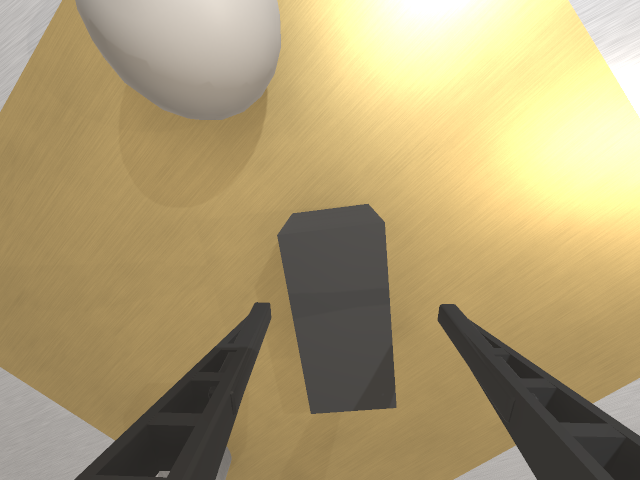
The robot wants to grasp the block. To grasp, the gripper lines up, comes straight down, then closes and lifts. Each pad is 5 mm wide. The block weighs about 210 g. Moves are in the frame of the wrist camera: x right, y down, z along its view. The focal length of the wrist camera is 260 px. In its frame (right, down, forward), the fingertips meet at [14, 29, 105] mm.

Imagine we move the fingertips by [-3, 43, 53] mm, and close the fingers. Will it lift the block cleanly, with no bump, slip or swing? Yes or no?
Yes

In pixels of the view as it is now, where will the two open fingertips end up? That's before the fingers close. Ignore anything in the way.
[282, 356] and [392, 358]

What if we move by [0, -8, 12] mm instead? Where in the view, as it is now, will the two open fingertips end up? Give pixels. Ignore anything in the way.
[275, 285] and [424, 286]

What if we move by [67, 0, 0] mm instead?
[435, 310] and [605, 312]

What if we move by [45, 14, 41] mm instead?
[365, 315] and [486, 317]

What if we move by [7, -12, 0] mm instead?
[289, 282] and [456, 283]
